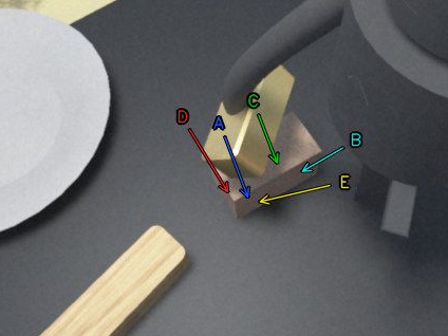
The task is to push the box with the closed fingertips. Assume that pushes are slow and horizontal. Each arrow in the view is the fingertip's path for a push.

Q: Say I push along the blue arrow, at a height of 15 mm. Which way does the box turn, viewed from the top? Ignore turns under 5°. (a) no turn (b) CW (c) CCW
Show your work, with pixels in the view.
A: The push goes from (224, 136) to (247, 196).
In the view, it goes mostly down.
The center of mass is at (264, 165).
The push's line passes left of the center of mass.
Pushing down, left of the center of mass, turns it counterclockwise.
Answer: c
